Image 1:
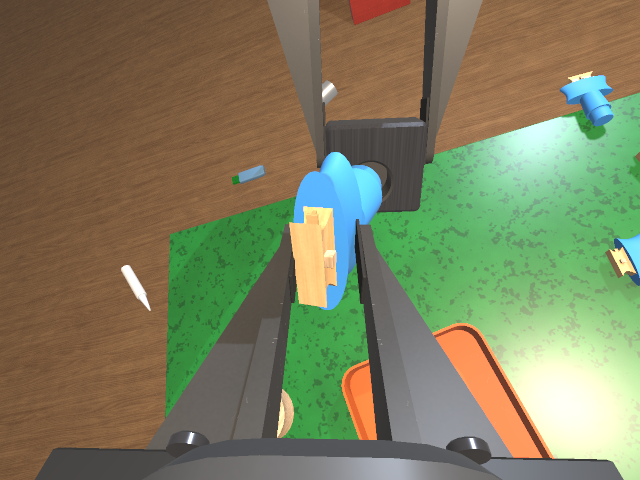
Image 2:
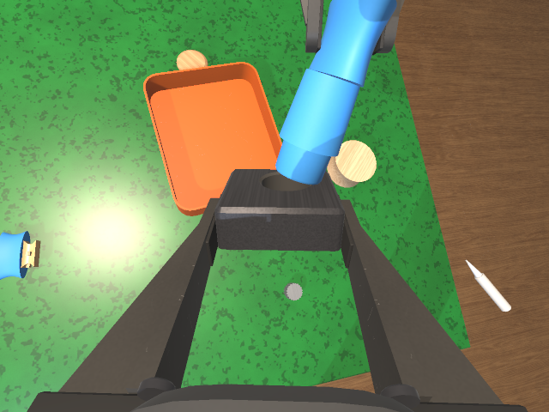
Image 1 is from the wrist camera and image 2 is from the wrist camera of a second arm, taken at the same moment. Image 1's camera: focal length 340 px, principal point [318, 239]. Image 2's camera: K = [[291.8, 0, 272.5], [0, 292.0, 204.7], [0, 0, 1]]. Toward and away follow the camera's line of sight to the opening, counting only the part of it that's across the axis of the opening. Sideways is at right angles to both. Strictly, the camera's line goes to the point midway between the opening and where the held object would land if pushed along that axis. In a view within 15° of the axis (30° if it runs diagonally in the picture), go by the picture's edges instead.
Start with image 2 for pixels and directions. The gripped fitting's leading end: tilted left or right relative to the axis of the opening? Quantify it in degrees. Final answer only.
left, 17.1°
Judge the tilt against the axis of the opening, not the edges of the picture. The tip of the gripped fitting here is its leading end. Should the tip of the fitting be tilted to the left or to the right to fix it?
The tip should be tilted to the right.
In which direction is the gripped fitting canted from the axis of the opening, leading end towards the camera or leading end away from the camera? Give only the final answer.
towards
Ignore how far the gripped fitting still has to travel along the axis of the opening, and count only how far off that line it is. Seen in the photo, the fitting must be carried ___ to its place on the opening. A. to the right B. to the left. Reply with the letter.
B
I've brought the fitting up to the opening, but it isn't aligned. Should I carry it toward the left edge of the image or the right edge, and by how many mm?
The left edge, 4.7 mm
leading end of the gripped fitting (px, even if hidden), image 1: [360, 185]
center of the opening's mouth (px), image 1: [369, 184]
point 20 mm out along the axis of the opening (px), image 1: [375, 199]
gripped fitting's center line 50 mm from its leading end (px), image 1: [328, 236]
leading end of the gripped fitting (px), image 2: [297, 174]
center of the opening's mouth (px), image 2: [285, 180]
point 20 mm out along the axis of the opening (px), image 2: [287, 130]
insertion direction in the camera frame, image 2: [0.00, 0.90, 0.44]
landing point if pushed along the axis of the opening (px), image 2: [297, 181]
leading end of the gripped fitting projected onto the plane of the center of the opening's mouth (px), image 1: [359, 183]
